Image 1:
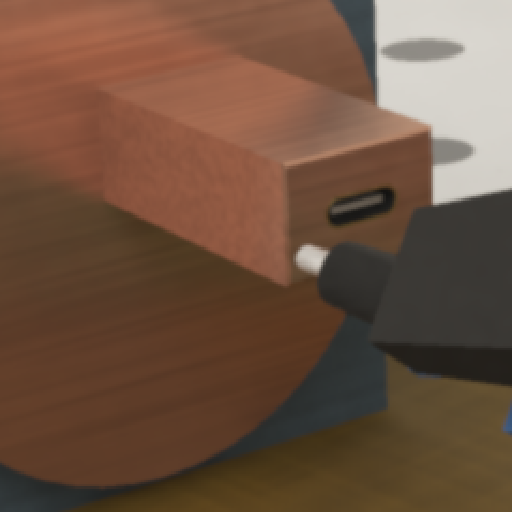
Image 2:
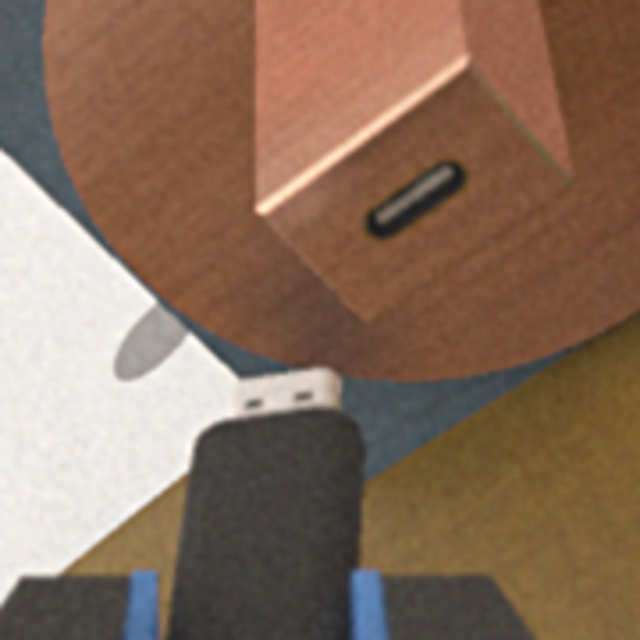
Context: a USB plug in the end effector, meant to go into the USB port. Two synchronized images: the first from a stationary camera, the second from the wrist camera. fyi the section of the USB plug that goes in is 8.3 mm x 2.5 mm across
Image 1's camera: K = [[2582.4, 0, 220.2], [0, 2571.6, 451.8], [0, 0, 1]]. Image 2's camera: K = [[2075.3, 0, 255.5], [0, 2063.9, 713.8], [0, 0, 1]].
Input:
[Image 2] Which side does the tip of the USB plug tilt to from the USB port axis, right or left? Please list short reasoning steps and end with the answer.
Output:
Tip at (284, 386)
20 mm back along its center line: (267, 567)
If it were straight, that would be at (287, 567)
The difference has a component of 20.5 px left
At about 15.13 px/mm, that's 20.5 / 15.13 = 1.4 mm
Its rear end leans asin(1.4 / 20) = 4° that way, so its tip points right
Answer: right
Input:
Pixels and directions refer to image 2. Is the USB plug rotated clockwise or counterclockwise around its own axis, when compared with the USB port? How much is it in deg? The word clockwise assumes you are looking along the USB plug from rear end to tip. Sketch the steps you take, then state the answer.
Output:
Across its tip, its midline runs from (230, 395) to (339, 378)
Matched to the USB port, that would run from (242, 414) to (328, 358)
So it's rolled about 27° clockwise
Answer: clockwise, 27°
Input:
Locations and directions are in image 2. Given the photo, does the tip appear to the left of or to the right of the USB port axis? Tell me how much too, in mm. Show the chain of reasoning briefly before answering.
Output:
Tip at (284, 386), USB port at (415, 200)
Gap along the axis ≈ 11.9 mm
Pushed straight in, it lands at (283, 294)
Its miss has a component of 136.8 px left
Scale that way ≈ 13.28 px/mm
Offset = 136.8 / 13.28 = 10.3 mm
Answer: left, 10.3 mm
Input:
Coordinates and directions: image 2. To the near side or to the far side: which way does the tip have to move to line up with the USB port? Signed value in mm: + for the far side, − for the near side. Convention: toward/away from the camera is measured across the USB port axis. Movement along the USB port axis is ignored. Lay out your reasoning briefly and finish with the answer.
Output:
Image 2: tip at (284, 386), USB port at (415, 200)
Image 1: tip at (328, 264), USB port at (361, 206)
Let g be the gap along the axis, d the offset away from image 2's camera, and s the offset to the right in image 2
s ≈ -10.3 mm
In image 2 it looks 12.0 mm out along the axis: 0.52 g + 0.85 d + 0.05 s = 12.0
In image 1 it looks -0.8 mm out along the axis: 0.63 g - 0.06 d + 0.77 s = -0.8
Solving: g = 12.0 mm, d = 7.4 mm
Answer: -7.4
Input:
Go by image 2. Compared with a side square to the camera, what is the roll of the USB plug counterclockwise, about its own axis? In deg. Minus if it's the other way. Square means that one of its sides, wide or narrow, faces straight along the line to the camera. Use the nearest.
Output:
17
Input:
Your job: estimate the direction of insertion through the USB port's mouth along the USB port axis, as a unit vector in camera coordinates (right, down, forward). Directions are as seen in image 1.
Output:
[-0.54, -0.32, 0.78]
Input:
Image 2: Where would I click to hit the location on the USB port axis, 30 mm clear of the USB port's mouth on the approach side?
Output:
(440, 450)
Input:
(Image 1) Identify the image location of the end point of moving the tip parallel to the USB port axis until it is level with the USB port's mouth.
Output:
(262, 234)
